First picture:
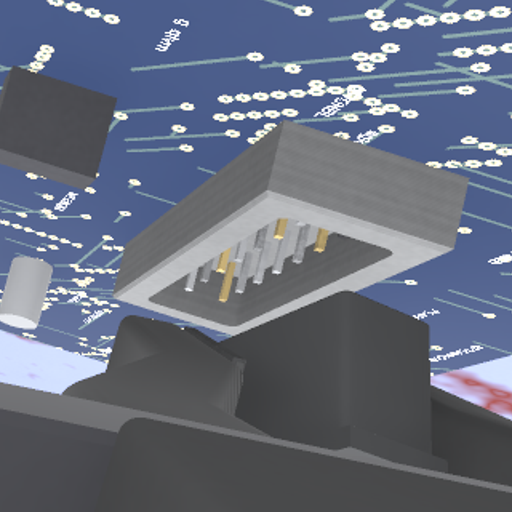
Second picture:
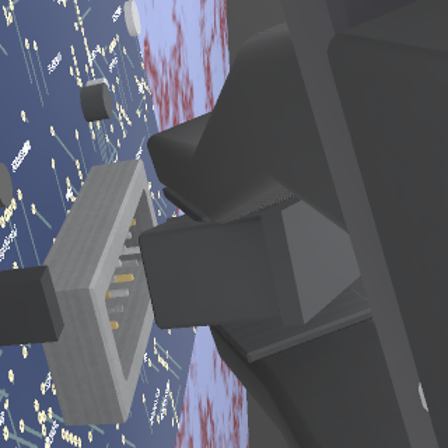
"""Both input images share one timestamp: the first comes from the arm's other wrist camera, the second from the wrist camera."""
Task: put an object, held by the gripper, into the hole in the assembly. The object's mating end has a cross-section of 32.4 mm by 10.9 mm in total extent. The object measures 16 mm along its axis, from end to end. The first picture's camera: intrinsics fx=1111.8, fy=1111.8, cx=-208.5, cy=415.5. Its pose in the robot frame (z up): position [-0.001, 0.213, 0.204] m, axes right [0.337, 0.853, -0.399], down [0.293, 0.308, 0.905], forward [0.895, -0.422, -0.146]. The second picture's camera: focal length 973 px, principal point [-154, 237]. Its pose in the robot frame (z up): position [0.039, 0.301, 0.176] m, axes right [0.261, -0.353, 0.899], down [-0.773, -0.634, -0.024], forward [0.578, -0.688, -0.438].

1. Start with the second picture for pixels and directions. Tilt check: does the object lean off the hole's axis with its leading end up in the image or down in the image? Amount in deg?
Down, 0.5°
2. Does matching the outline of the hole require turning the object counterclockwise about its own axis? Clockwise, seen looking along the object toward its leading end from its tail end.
Yes
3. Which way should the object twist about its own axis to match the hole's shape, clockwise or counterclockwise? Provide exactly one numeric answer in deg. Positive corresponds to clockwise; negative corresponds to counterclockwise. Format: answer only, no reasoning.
-16.6
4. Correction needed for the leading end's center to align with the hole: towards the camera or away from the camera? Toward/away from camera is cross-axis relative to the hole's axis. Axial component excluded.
Away
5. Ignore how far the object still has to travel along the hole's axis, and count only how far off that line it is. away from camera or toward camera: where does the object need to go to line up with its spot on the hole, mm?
away from camera, 1.1 mm
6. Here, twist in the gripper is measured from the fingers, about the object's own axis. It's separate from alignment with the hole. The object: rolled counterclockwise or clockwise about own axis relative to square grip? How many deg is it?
Clockwise, 16.6°
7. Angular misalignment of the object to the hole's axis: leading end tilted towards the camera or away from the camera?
Away
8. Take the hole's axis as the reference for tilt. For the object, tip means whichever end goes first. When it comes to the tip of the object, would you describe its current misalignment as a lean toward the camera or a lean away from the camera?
Away
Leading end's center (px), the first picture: [256, 357]
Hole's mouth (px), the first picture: [254, 279]
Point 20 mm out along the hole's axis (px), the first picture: [209, 461]
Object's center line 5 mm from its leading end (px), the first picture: [254, 402]
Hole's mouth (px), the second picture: [136, 276]
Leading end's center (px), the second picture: [199, 254]
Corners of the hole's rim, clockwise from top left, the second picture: [144, 186], [161, 258], [126, 385], [103, 299]
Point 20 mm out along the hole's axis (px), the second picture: [310, 256]
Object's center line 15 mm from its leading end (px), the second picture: [332, 237]
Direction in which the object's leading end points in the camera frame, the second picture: [-0.74, 0.14, 0.66]
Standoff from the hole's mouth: 8.1 mm
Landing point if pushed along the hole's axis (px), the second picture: [132, 262]
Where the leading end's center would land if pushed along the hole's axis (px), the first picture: [273, 284]
